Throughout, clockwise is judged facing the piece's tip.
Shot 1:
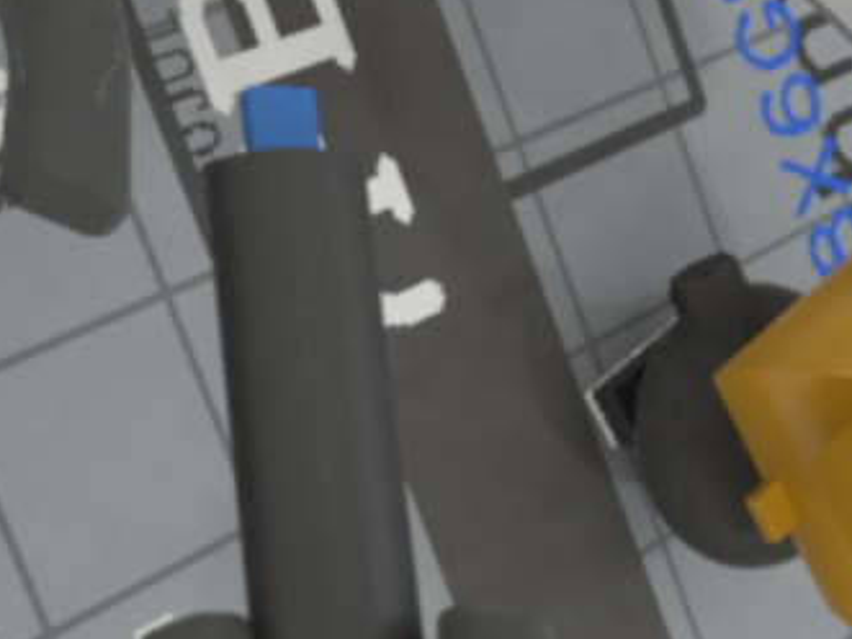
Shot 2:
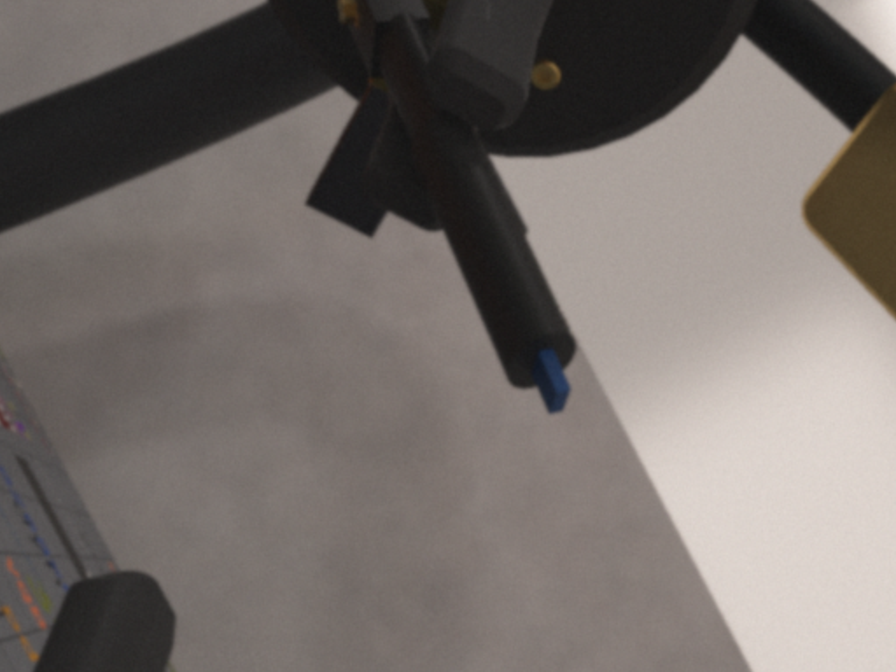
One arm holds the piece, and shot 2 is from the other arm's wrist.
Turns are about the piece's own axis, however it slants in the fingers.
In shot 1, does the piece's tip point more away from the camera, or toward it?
away
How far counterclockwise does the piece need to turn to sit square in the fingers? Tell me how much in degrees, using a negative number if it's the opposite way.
-23
